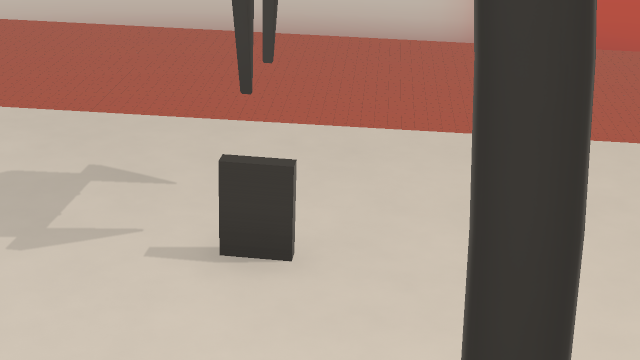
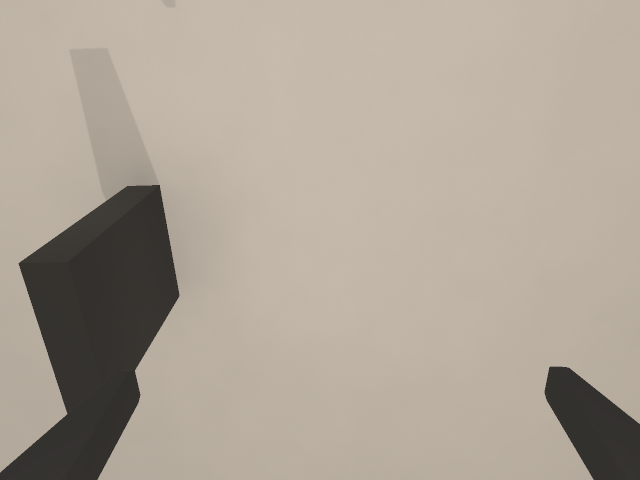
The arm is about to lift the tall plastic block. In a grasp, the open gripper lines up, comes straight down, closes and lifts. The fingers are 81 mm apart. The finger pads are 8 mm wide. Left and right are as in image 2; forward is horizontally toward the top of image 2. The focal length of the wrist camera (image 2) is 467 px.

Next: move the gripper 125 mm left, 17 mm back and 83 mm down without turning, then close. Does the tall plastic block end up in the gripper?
No.

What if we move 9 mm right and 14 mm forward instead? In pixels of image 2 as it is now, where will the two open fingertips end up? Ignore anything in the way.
[172, 323] and [610, 317]
